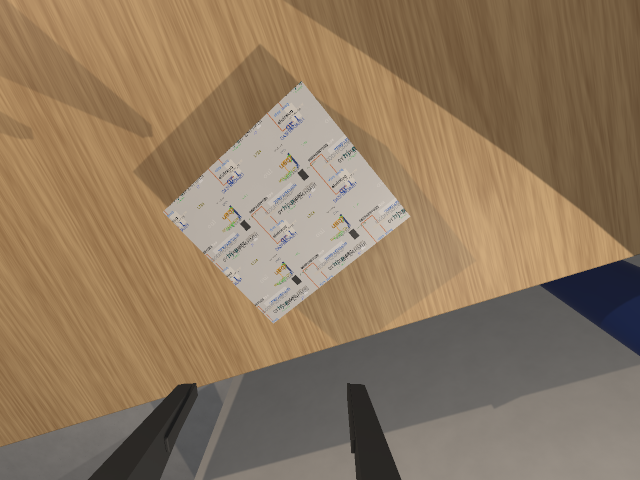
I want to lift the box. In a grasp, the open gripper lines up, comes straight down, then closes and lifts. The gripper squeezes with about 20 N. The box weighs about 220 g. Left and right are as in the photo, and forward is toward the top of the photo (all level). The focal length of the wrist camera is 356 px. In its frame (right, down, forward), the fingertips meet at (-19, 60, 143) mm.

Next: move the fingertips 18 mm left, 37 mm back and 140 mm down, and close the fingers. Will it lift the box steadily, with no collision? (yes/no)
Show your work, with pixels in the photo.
Open fingertips: (239, 309) and (313, 309)
Their height above the table: 51 mm
Way in: clear.
The fingers overlap it by 2 mm from their tips.
They meet a corner or a slope.
That's too steep for friction to hold.
Answer: no

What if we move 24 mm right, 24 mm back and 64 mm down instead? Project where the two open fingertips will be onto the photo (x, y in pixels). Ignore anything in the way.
(279, 349) and (381, 349)

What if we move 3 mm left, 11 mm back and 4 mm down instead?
(197, 403) and (339, 403)

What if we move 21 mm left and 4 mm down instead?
(149, 382) and (294, 382)

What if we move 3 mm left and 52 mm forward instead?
(174, 266) and (341, 265)

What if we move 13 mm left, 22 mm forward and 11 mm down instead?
(171, 325) and (315, 325)

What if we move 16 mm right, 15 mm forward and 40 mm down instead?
(254, 308) and (375, 308)

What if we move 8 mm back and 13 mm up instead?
(186, 431) and (348, 431)

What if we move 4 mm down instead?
(200, 382) and (346, 382)
